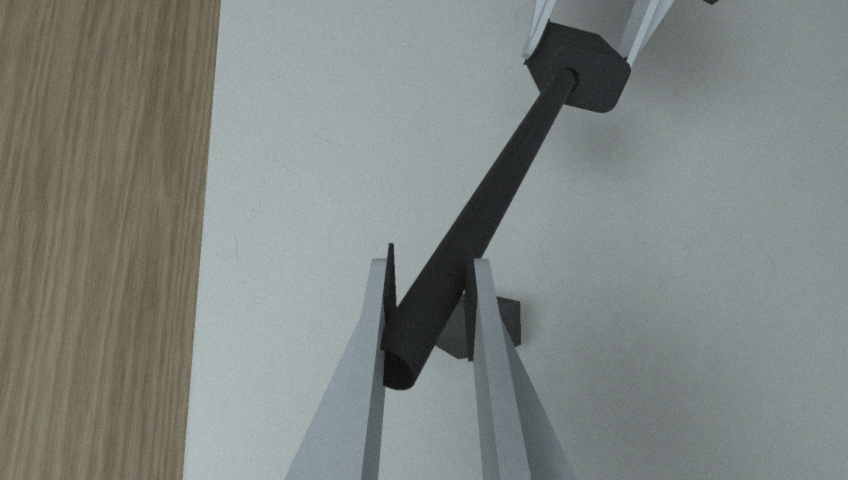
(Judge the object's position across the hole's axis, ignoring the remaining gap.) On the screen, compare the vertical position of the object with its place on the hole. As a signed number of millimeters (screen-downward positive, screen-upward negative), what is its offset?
-1 mm
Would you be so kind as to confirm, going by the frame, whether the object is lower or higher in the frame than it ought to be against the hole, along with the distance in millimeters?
Higher, 1 mm
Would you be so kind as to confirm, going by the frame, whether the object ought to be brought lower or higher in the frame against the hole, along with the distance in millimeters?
Lower, 1 mm
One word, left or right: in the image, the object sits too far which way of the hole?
left
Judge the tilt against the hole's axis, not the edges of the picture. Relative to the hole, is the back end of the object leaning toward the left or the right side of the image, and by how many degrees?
Toward the left side, 21 degrees
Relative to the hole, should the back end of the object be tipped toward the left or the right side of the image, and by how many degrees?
Toward the right side, 21 degrees
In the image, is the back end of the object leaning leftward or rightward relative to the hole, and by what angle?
Leftward, 21°
